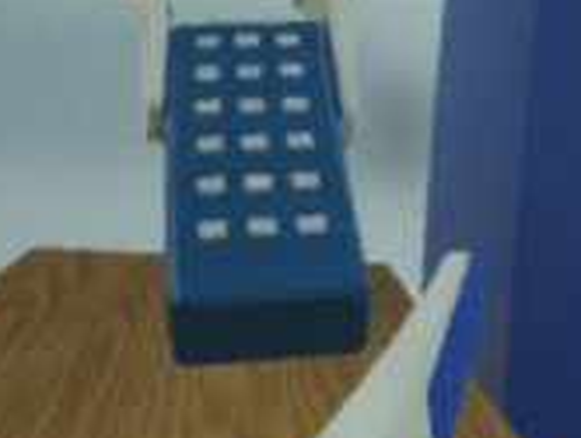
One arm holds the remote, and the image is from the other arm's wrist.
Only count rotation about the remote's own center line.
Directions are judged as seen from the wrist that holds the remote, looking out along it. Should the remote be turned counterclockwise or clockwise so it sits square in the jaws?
counterclockwise

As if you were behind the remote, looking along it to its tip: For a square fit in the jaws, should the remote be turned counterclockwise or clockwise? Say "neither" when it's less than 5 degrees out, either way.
counterclockwise
